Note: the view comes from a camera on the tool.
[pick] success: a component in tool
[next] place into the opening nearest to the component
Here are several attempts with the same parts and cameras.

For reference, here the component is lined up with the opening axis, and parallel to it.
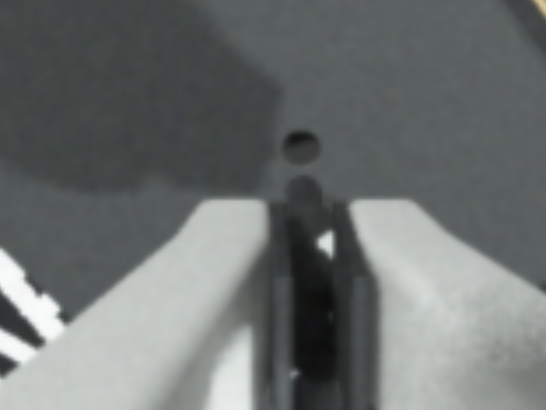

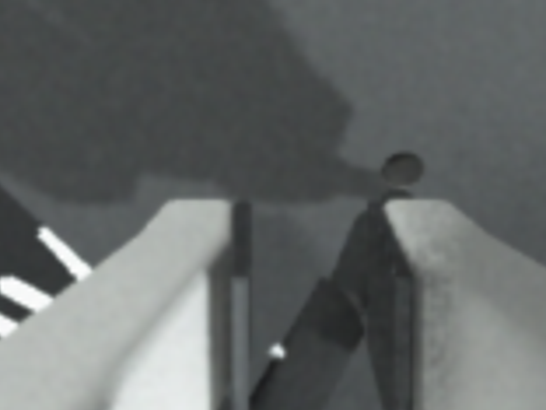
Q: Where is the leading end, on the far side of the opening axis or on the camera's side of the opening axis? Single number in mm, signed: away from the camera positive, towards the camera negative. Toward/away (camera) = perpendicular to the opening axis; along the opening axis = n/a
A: 2

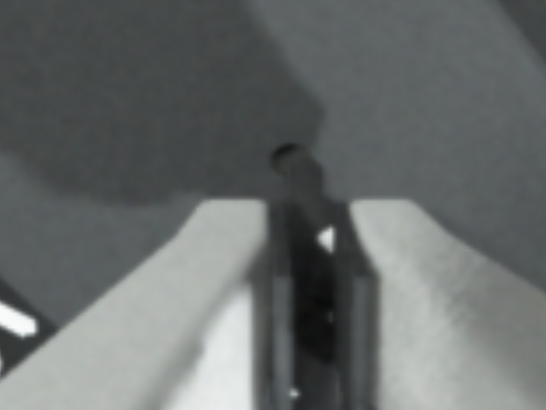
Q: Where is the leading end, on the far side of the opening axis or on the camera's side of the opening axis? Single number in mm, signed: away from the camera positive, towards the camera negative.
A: 0

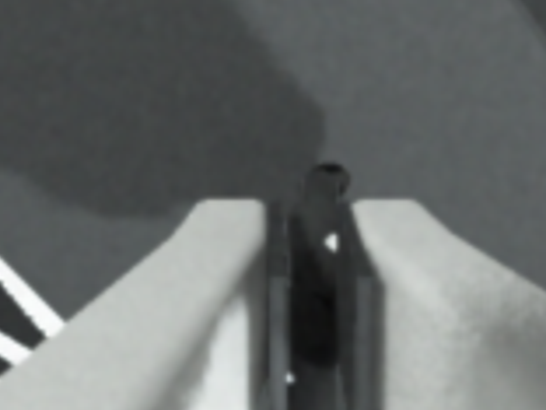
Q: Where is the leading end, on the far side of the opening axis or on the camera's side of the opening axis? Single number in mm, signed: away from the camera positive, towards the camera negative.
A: -1
